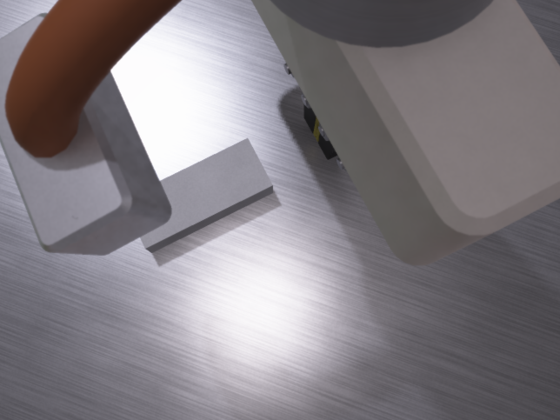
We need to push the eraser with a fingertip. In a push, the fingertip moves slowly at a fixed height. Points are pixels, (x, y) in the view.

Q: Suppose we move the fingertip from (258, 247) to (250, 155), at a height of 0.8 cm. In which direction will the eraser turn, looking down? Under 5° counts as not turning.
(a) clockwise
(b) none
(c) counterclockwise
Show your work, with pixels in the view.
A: In the view, it goes mostly up.
The center of mass is at (199, 195).
The push's line passes right of the center of mass.
Pushing up, right of the center of mass, turns it counterclockwise.
Answer: c
